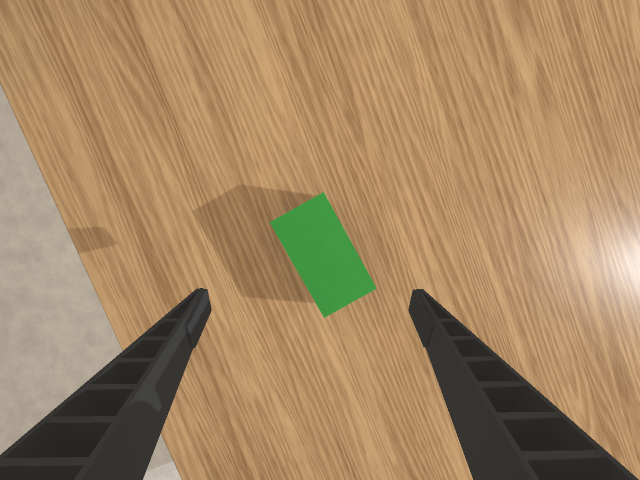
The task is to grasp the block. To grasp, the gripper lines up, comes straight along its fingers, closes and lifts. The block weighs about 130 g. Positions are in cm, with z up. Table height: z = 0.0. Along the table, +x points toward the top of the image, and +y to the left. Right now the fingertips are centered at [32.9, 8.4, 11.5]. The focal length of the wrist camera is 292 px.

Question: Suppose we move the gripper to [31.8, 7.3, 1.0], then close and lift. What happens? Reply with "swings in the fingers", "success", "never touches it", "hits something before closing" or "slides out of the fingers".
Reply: success

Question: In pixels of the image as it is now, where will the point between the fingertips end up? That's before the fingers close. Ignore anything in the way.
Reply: [324, 277]

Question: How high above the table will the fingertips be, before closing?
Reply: 1.0 cm
